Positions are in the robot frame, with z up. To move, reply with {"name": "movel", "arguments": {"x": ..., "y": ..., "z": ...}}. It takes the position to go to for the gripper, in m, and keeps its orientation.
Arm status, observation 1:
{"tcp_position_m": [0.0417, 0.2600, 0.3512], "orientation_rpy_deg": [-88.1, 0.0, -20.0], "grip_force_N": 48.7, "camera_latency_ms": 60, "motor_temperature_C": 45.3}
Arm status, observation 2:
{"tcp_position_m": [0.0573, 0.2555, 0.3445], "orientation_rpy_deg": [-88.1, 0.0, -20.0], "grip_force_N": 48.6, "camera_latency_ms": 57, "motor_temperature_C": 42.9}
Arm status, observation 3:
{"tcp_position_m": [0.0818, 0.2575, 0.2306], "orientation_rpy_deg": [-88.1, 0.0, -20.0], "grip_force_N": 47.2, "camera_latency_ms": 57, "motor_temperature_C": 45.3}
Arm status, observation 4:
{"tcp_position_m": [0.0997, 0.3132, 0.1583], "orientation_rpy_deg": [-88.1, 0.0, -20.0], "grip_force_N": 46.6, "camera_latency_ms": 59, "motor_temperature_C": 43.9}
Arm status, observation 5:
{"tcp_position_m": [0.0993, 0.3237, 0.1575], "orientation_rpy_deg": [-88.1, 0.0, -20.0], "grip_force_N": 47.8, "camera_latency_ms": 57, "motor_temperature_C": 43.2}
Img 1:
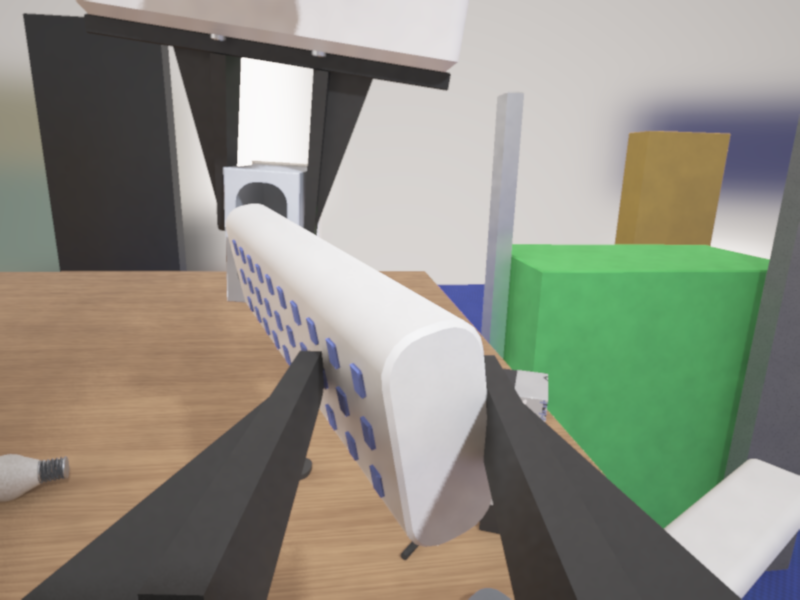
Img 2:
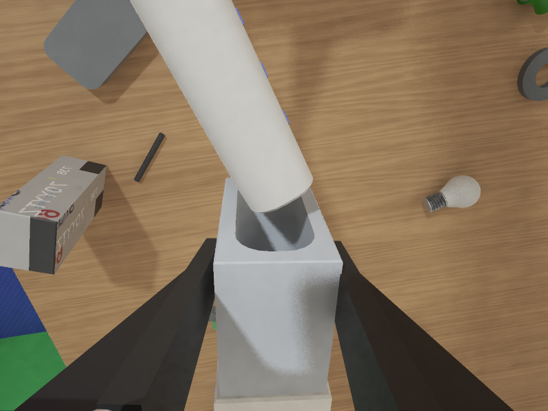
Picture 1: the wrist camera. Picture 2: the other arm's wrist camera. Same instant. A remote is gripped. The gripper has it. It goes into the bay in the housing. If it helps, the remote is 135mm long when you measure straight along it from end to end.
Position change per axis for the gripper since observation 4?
[-0.0004, 0.0105, -0.0008]
